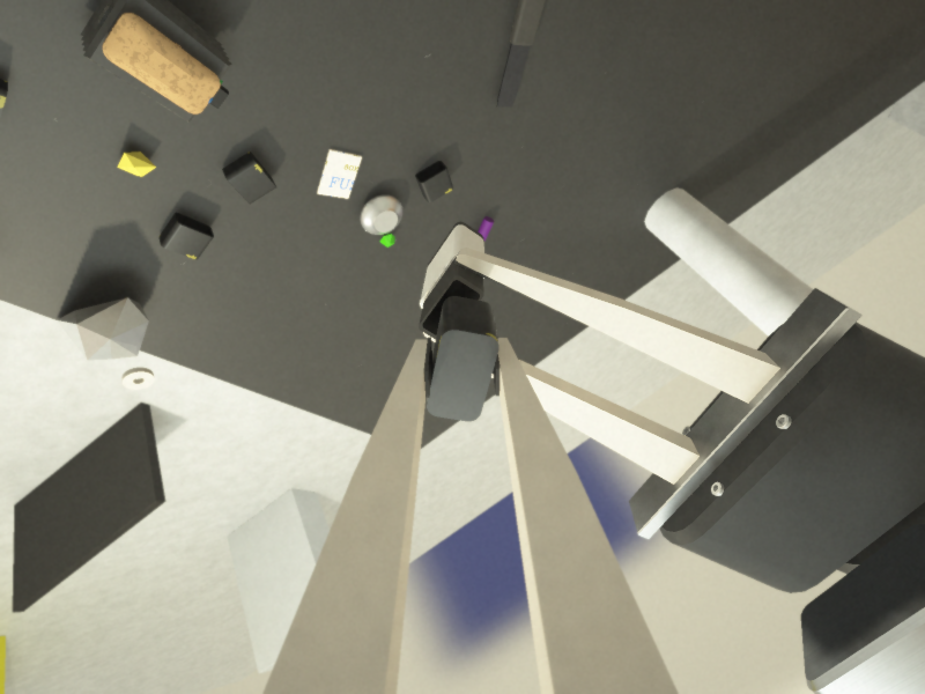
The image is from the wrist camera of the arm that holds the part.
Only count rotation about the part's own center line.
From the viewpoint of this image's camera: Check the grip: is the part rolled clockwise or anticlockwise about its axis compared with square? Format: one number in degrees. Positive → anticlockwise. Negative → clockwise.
-13
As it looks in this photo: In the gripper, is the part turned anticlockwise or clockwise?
clockwise
